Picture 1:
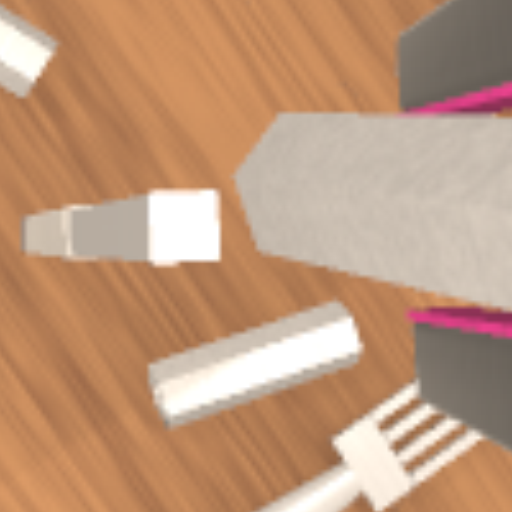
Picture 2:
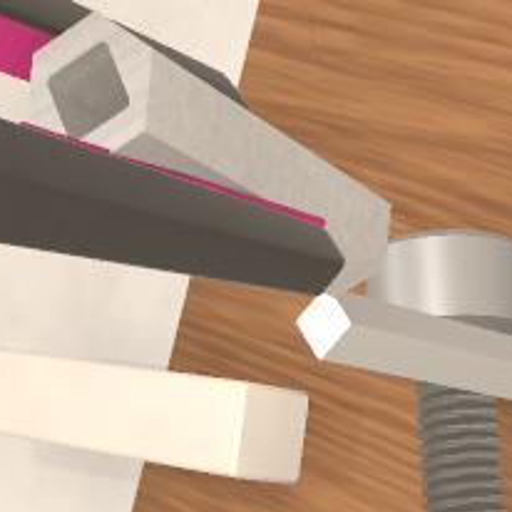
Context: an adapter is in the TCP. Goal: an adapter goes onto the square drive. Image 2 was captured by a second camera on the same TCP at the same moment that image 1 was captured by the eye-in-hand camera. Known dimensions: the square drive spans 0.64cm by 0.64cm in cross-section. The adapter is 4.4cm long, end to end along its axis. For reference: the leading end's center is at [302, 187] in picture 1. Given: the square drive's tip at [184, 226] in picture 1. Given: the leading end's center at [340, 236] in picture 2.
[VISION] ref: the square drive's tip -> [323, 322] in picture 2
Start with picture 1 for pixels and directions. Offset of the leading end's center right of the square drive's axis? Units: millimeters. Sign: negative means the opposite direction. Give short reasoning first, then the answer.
Leading end at [302, 187], square drive at [184, 226]
Gap along the axis ≈ 3.8 mm
Pushed straight on, it lands at [291, 189]
Its miss has a component of 107.1 px right
Scale that way ≈ 10.72 px/mm
Offset = 107.1 / 10.72 = 10.0 mm
Answer: 10.0
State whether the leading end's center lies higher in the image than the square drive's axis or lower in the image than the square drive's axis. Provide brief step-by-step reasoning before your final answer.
Leading end at [302, 187], square drive at [184, 226]
Gap along the axis ≈ 3.8 mm
Pushed straight on, it lands at [291, 189]
Its miss has a component of 37.7 px up in the image
Scale that way ≈ 10.98 px/mm
Offset = 37.7 / 10.98 = 3.4 mm
Answer: Higher
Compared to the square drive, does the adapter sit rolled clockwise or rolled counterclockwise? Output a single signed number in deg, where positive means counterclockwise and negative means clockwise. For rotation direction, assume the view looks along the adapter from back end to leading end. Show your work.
Across its leading end, its midline runs from [291, 256] to [314, 119]
Matched to the square drive, that would run from [303, 256] to [301, 118]
So it's rolled about 11° clockwise
Answer: -11
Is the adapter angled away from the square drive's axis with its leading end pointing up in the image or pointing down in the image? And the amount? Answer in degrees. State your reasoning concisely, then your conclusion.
Leading end at [302, 187]
20 mm back along its center line: [429, 203]
If it were straight, that would be at [376, 177]
The difference has a component of 25.8 px down in the image
At about 13.39 px/mm, that's 25.8 / 13.39 = 1.9 mm
Its back end leans asin(1.9 / 20) = 5° that way, so its leading end points up in the image
Answer: Up, 5°
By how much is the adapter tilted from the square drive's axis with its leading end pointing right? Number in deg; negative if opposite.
-13
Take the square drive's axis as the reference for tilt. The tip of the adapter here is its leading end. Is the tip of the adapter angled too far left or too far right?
Too far left
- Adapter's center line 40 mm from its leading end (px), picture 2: [117, 109]
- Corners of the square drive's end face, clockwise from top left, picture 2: [326, 284], [351, 324], [319, 361], [295, 321]
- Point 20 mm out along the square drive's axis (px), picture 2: [191, 291]
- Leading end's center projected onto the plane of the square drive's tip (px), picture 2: [363, 243]
